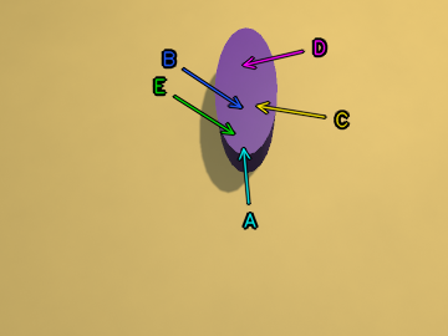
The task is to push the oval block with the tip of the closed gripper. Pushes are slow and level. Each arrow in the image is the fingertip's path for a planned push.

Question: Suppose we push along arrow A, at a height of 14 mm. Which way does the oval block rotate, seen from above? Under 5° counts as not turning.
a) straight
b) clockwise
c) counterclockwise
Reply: a
